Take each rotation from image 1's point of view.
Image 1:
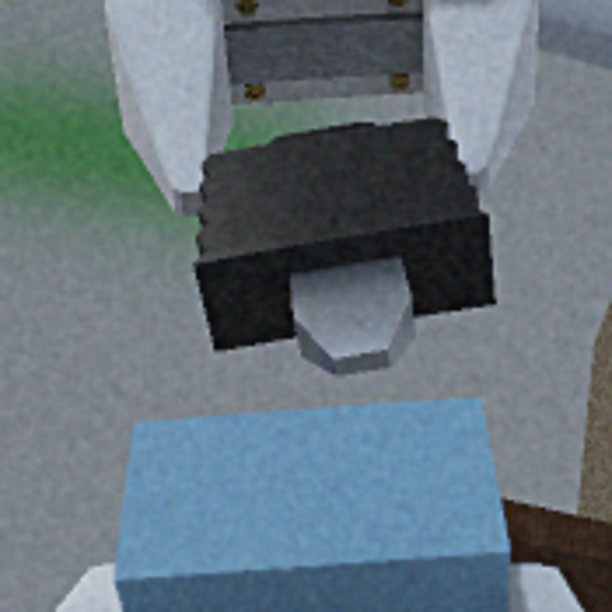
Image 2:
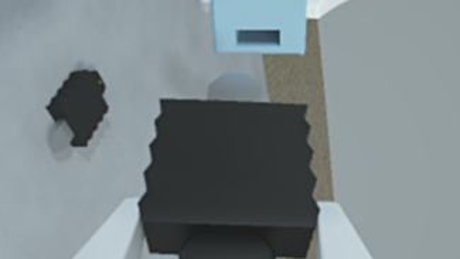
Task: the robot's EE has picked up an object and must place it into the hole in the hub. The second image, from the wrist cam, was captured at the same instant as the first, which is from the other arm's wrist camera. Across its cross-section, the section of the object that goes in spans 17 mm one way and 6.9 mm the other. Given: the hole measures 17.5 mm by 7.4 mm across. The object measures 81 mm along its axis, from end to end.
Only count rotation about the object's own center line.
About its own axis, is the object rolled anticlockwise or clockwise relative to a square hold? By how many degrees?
anticlockwise, 5°
